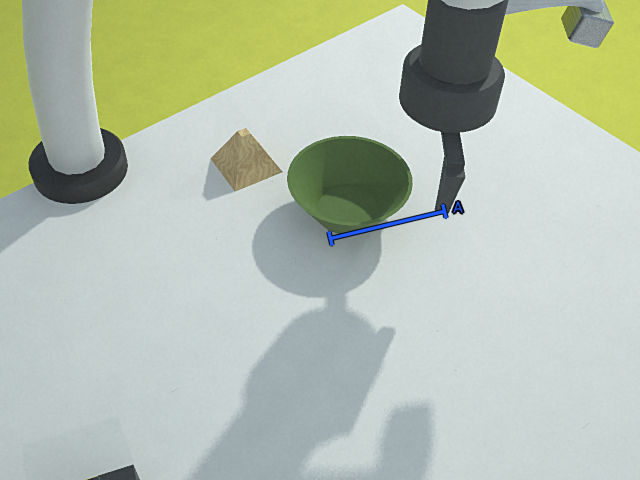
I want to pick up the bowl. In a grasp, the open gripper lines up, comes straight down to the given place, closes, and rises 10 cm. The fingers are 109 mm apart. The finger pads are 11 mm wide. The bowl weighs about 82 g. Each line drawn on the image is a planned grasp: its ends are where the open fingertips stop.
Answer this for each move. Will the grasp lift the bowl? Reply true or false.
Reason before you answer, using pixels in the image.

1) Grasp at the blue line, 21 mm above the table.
Open fingertips: (330, 238) and (444, 211)
Way in: a finger hits the bowl at (326, 220).
Answer: false
